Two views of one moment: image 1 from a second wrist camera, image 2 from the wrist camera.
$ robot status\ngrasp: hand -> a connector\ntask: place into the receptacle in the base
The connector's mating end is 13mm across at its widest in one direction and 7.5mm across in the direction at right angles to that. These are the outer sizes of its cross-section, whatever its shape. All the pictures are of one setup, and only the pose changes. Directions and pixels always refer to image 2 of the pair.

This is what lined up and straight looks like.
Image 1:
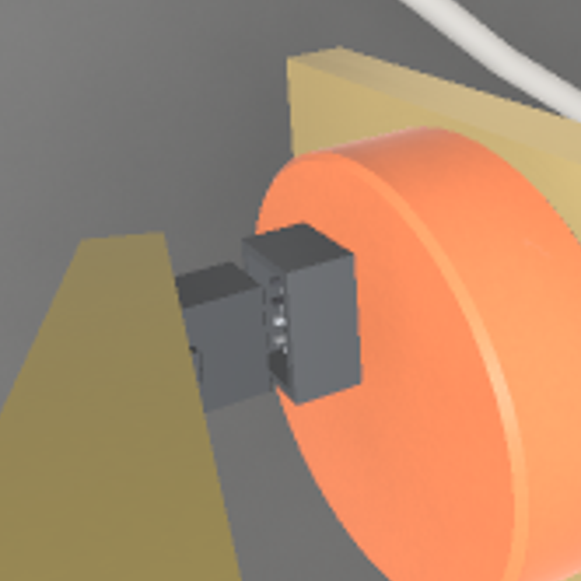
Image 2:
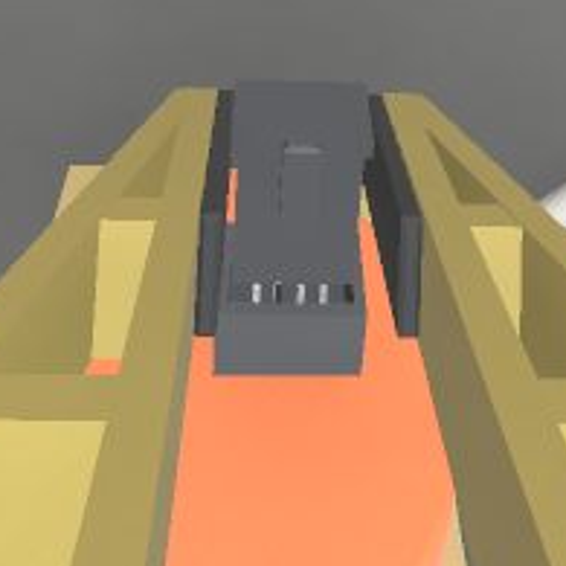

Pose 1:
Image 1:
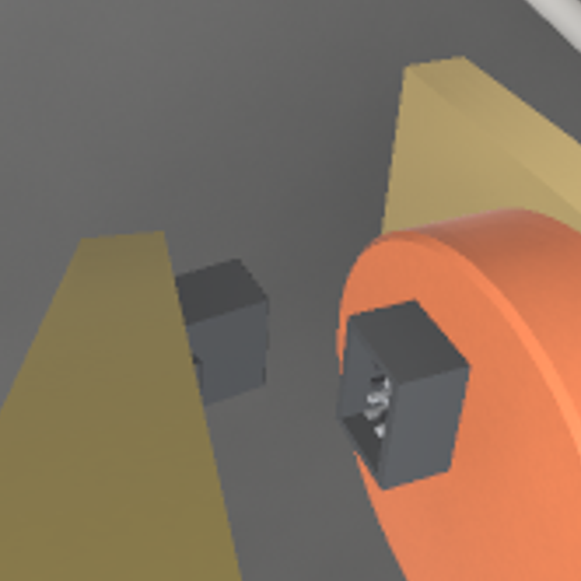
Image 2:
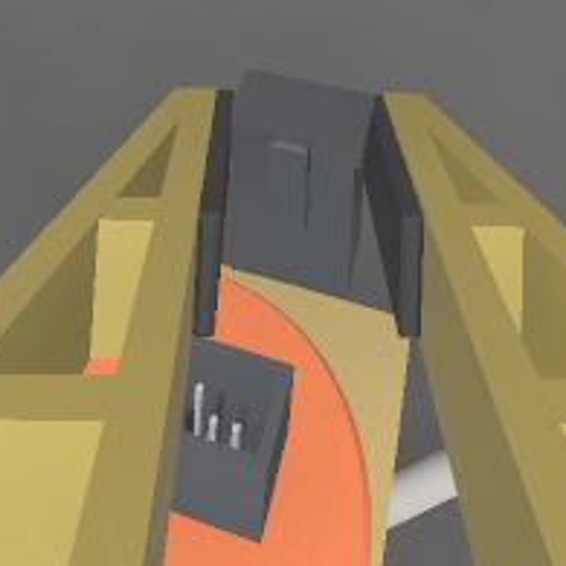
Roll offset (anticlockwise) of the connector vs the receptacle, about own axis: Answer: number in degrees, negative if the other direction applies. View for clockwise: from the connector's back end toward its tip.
-0.2
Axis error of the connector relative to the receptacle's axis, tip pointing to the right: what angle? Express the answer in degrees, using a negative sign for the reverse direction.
+2.6
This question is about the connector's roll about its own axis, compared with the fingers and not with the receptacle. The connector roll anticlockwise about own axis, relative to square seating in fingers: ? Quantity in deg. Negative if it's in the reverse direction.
-15.9
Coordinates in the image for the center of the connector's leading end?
[296, 254]
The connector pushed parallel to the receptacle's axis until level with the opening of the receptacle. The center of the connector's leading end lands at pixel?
[290, 327]
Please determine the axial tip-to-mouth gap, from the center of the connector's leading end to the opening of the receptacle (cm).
1.00

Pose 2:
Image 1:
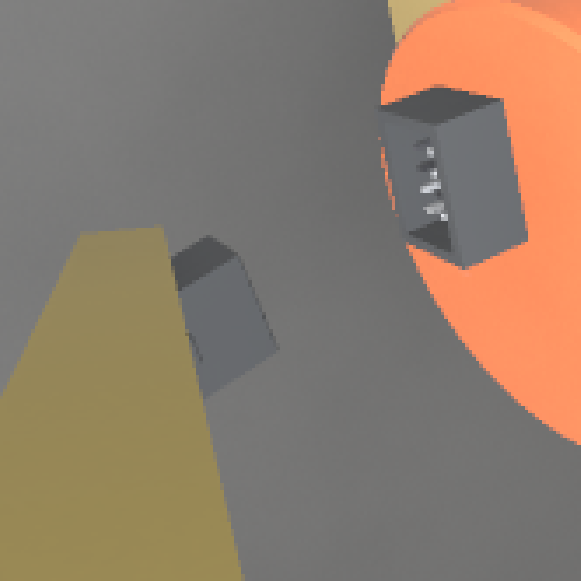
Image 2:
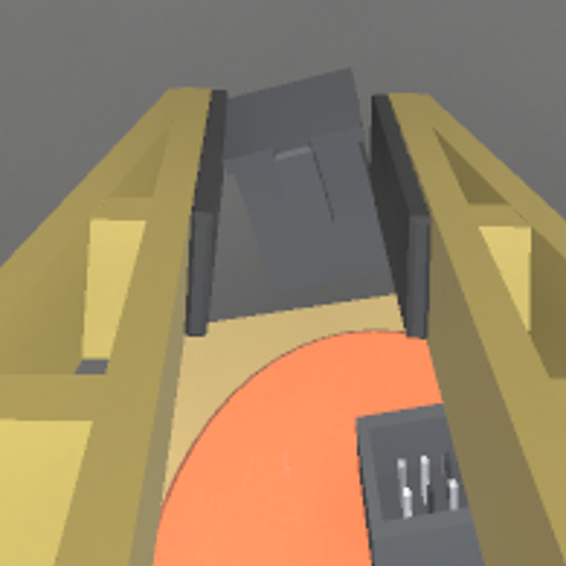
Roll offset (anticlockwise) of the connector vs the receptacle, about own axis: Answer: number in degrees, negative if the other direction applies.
-1.1
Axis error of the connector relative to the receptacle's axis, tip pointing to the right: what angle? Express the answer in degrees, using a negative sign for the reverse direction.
+9.5
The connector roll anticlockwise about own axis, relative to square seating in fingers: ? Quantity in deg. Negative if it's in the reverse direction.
+3.3
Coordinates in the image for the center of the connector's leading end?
[330, 247]
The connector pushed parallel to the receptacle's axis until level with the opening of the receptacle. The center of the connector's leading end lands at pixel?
[338, 364]
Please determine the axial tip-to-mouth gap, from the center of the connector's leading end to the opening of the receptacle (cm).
1.83

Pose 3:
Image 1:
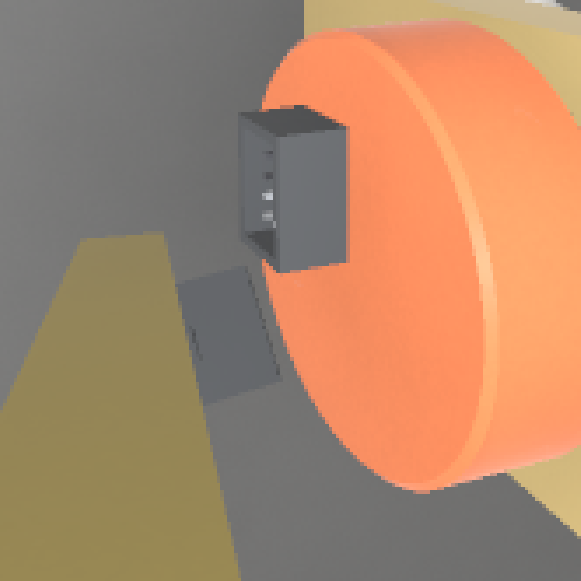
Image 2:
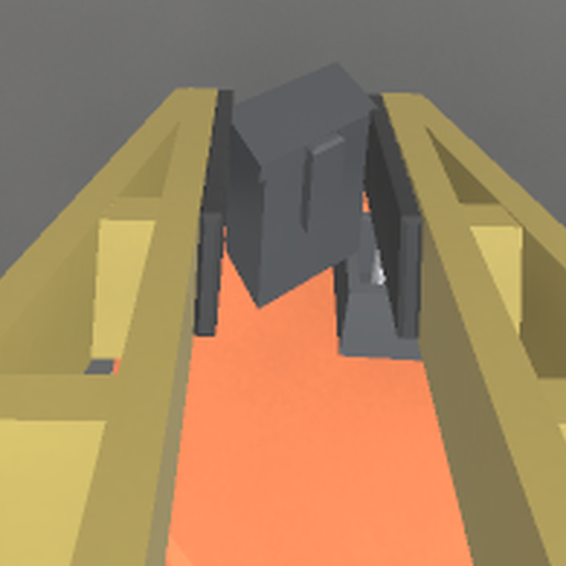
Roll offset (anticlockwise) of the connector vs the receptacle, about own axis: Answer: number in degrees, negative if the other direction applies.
+30.9
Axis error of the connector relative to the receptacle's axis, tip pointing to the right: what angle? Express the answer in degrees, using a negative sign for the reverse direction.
+2.9
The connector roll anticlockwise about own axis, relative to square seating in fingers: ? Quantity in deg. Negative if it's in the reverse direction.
+30.9
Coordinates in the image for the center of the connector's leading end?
[292, 252]
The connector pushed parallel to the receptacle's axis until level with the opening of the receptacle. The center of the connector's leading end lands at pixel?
[289, 271]
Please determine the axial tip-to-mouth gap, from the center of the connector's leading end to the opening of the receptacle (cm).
0.25

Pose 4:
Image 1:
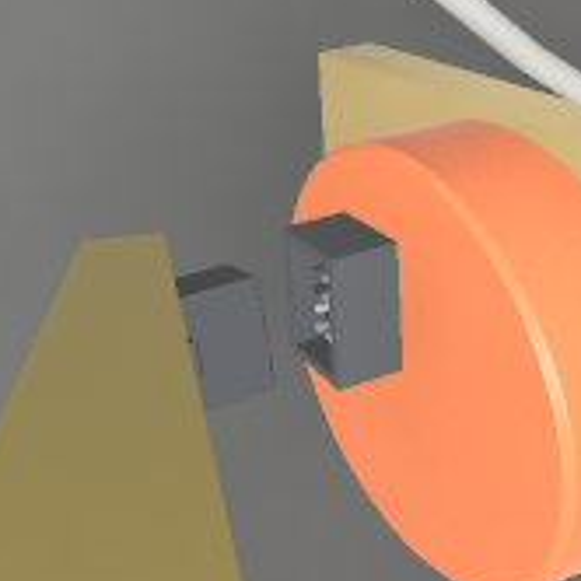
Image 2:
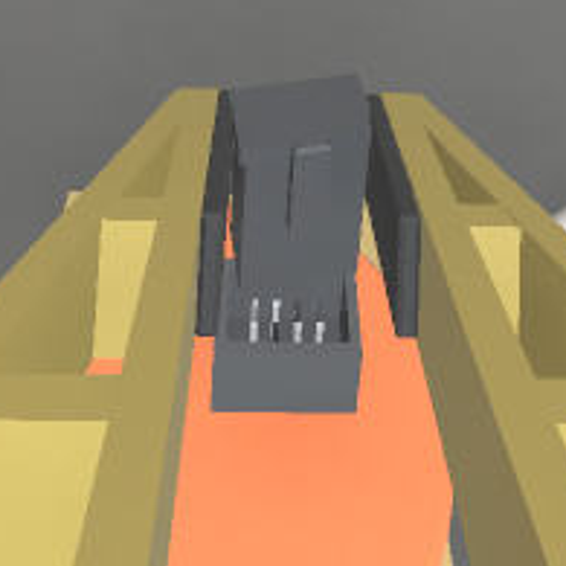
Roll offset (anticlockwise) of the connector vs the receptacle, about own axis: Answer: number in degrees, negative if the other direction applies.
+11.6
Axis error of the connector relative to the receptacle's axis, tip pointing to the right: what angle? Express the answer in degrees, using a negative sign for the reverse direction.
+0.5
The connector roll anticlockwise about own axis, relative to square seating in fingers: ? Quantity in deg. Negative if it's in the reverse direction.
+11.6
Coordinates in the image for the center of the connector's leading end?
[291, 252]
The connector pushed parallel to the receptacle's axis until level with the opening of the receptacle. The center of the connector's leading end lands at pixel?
[287, 304]
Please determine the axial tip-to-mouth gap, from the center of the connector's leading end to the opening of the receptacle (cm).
0.78

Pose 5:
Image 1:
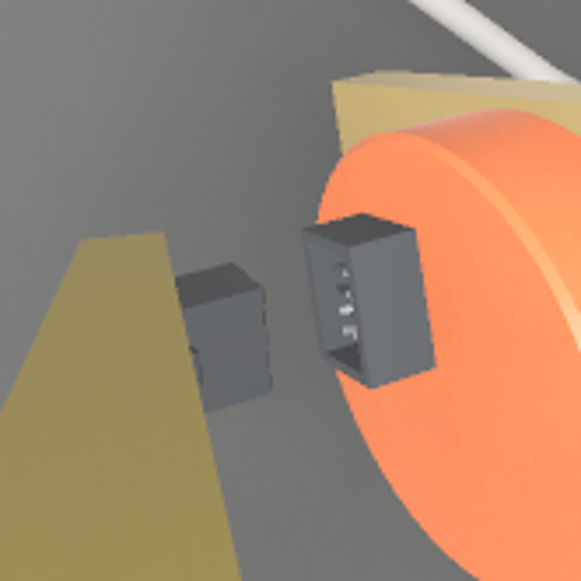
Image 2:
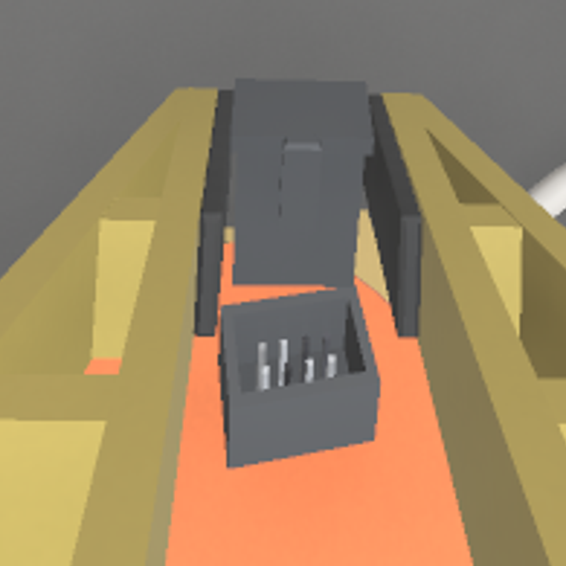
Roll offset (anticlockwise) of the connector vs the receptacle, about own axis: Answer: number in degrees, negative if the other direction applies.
-9.5
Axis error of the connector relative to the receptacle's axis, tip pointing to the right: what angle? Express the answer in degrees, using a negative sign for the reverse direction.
+0.2
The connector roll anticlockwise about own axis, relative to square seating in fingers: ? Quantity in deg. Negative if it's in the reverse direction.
0.0
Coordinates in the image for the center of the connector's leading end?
[292, 255]
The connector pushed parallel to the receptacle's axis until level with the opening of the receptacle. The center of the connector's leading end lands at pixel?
[287, 318]
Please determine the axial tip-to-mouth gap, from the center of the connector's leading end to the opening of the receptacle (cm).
0.93
